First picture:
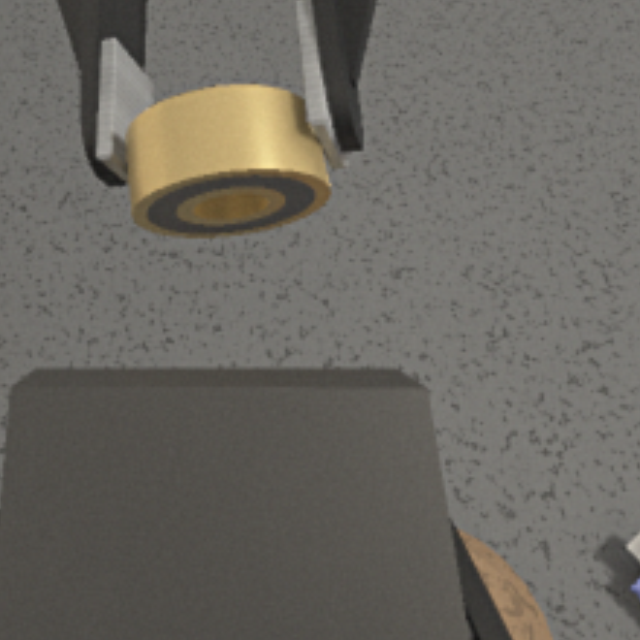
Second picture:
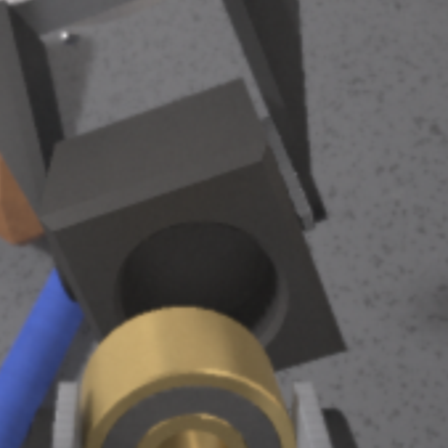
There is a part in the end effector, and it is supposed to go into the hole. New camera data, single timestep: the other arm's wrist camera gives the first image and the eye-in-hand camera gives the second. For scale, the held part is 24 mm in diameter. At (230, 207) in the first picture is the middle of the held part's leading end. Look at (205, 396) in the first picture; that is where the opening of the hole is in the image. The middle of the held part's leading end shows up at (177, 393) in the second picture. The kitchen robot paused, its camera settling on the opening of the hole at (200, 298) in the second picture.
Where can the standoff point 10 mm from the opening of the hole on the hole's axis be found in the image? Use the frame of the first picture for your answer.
(203, 304)

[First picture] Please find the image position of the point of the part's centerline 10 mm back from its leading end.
(219, 131)

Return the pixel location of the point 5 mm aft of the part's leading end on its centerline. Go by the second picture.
(183, 426)

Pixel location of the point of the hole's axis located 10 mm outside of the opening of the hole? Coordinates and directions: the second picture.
(206, 346)

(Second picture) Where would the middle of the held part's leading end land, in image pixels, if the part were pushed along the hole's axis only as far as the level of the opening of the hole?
(169, 285)

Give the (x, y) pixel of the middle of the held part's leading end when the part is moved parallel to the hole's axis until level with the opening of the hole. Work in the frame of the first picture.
(240, 391)

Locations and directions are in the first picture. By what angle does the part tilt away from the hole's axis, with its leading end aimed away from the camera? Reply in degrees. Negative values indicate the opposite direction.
1

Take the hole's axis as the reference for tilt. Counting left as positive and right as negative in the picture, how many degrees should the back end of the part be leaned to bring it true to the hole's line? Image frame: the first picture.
-5°

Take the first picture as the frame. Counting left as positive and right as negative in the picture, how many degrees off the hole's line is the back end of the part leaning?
5°

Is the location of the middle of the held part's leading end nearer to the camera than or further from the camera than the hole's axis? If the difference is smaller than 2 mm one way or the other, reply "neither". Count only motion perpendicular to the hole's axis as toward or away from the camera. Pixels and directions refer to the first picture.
Nearer

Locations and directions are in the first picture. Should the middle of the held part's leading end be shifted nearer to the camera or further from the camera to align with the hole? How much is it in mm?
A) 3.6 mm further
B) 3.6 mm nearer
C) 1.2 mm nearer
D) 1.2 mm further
A

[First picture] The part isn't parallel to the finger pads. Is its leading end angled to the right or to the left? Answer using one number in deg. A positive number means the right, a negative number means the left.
4
